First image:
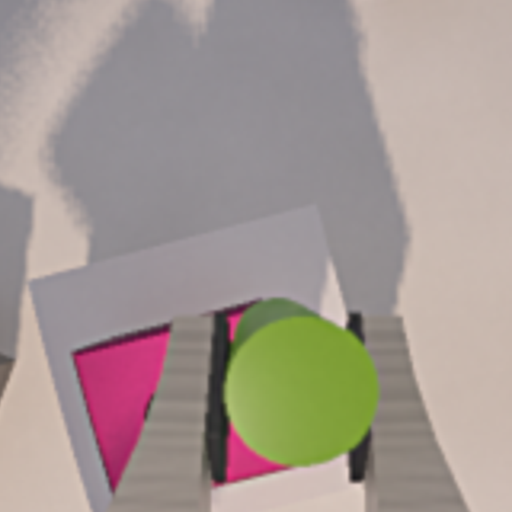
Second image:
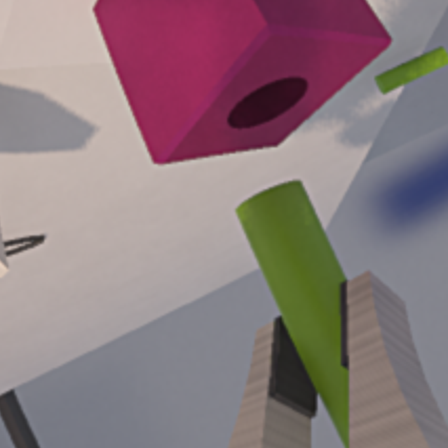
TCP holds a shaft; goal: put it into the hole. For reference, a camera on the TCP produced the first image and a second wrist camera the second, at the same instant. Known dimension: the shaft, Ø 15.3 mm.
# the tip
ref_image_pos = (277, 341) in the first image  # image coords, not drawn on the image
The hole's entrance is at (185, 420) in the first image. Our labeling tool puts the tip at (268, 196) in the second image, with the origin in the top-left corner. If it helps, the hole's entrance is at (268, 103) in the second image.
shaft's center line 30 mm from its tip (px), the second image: (329, 329)
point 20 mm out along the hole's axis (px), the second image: (322, 204)
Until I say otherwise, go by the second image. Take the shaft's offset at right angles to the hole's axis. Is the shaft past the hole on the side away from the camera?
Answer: Yes
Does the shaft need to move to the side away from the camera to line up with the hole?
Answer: No
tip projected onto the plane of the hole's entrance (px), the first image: (278, 337)
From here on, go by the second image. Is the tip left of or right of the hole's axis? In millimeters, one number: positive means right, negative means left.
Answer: -8
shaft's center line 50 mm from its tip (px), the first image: (297, 382)
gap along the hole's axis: 9 mm
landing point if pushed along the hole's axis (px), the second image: (249, 158)
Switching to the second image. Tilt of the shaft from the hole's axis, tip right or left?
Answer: right
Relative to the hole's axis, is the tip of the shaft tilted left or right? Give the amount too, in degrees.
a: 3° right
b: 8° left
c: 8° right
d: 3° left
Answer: a
